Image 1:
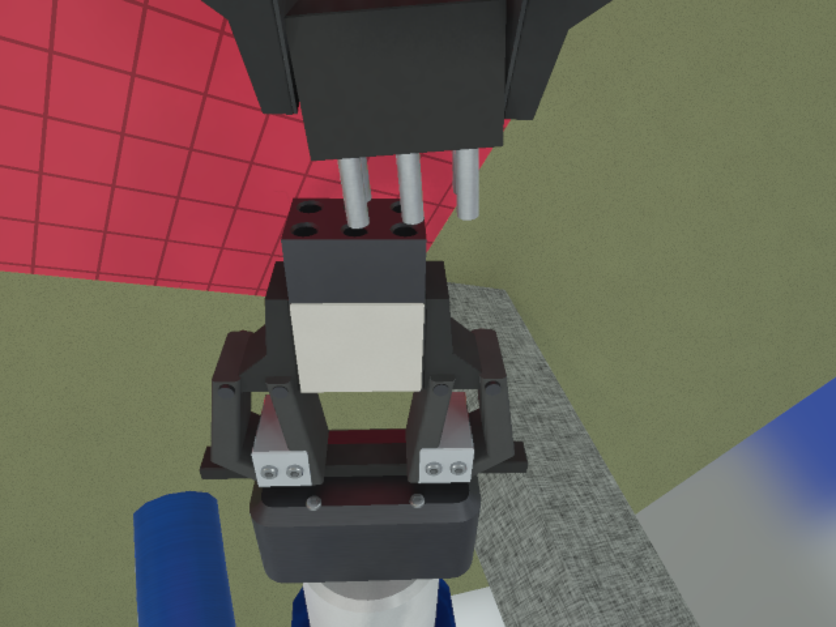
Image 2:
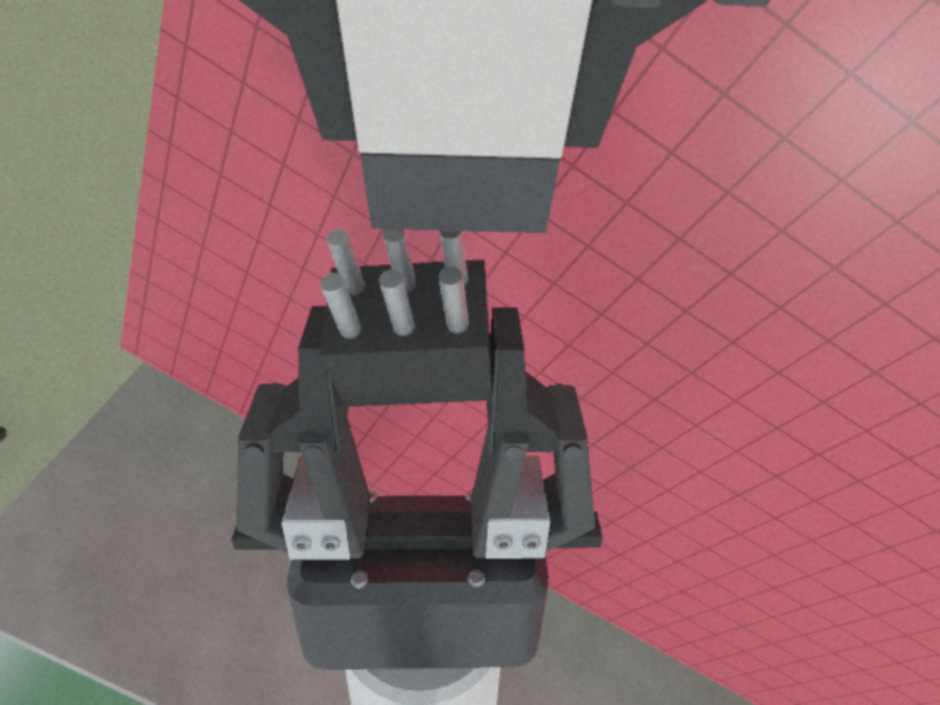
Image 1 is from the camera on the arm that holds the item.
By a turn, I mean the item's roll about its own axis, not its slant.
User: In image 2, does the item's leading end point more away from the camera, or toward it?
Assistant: Toward
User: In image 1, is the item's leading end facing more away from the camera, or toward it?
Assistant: Away
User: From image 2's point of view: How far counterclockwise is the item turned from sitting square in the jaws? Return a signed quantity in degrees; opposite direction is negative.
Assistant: 0
